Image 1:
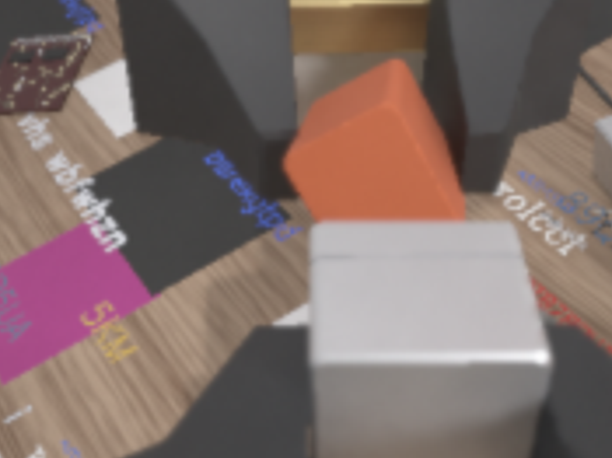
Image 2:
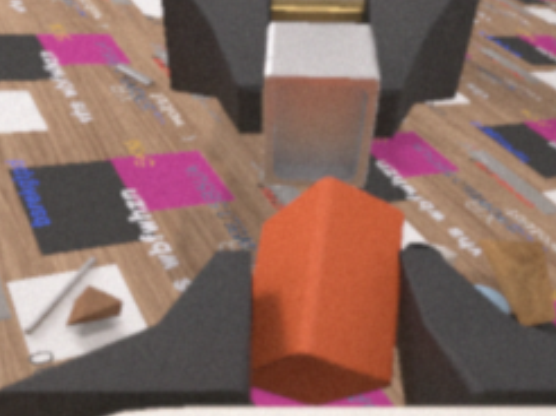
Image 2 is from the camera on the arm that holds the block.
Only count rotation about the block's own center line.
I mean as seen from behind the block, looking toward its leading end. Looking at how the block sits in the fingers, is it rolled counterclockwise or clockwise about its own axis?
Clockwise
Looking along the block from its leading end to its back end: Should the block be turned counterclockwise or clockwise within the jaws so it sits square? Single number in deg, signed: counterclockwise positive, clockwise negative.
-29
